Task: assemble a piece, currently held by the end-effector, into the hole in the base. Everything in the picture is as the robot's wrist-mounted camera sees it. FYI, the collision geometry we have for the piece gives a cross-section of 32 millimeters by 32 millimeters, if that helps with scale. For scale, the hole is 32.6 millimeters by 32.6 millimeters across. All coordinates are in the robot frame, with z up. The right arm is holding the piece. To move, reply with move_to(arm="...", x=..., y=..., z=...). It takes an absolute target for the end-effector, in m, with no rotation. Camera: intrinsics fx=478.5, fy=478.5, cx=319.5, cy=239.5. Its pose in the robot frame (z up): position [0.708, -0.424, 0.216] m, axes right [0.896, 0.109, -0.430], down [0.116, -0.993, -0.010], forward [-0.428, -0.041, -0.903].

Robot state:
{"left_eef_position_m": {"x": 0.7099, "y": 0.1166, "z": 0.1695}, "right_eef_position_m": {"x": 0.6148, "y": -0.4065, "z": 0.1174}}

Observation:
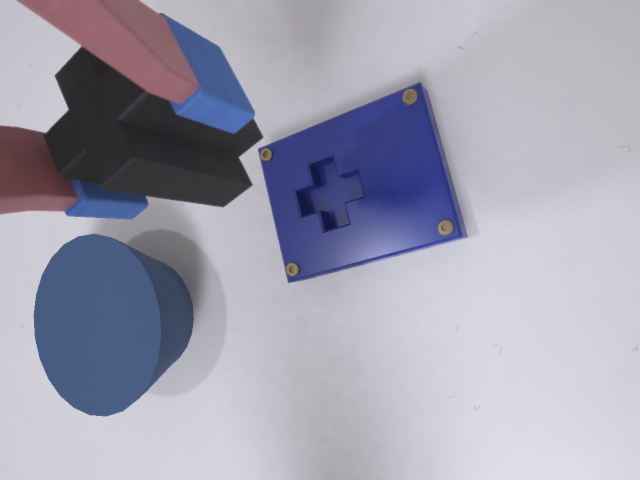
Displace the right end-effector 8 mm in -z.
move_to(arm="right", x=0.6148, y=-0.4065, z=0.1094)
